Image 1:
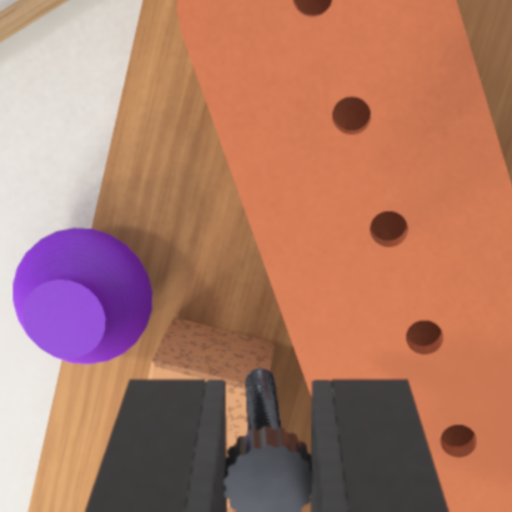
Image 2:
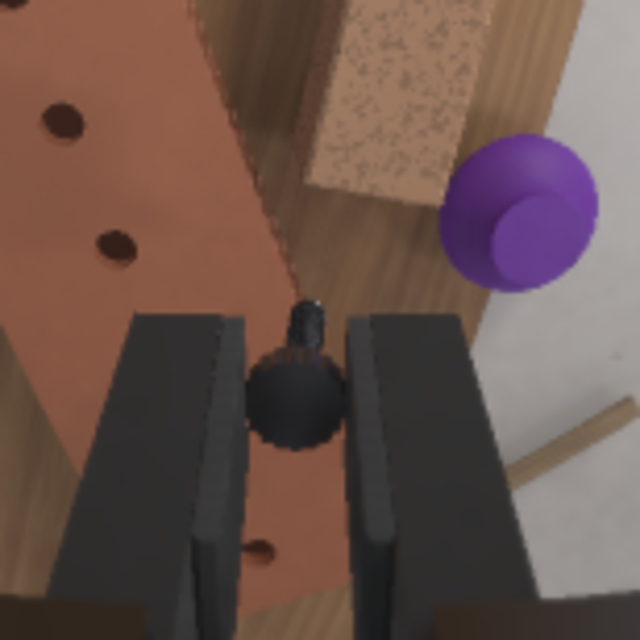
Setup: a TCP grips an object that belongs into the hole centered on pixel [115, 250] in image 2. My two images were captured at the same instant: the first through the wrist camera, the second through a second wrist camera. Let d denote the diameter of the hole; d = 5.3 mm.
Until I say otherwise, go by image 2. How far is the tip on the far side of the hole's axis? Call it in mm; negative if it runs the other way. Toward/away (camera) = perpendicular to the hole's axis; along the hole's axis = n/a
0
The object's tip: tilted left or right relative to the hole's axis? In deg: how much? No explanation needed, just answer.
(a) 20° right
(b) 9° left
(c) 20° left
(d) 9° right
d
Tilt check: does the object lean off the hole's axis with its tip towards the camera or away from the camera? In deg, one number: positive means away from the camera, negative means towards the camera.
3
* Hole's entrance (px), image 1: (424, 337)
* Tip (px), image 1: (260, 381)
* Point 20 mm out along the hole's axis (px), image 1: (436, 408)
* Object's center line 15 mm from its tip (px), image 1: (266, 452)
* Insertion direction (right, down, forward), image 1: [0.09, -0.21, 0.97]
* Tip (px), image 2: (308, 314)
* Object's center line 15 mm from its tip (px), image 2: (298, 379)
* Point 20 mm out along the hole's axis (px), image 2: (101, 327)
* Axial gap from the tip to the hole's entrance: 17 mm
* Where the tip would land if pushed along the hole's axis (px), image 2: (295, 252)
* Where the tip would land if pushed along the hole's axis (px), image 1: (272, 326)
